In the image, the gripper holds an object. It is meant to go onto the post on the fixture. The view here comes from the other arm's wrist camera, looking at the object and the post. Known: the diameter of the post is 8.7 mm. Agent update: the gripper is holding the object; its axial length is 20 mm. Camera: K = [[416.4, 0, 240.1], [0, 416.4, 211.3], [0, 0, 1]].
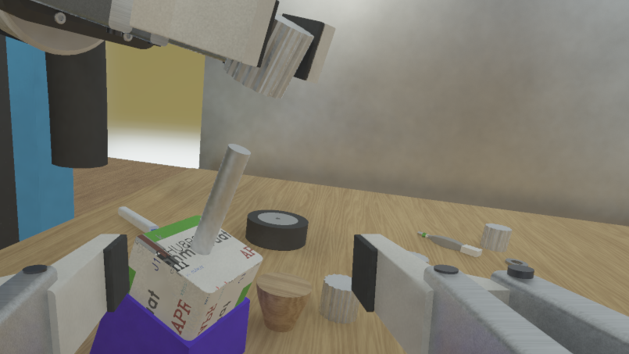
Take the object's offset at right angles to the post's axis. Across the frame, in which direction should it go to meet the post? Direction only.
right
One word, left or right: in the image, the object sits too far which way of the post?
left
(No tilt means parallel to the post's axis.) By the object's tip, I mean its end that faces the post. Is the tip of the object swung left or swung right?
It's swung left.
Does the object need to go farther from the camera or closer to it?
Farther from the camera, by 5 mm.
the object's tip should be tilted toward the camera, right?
yes
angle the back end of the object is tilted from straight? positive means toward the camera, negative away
+5°
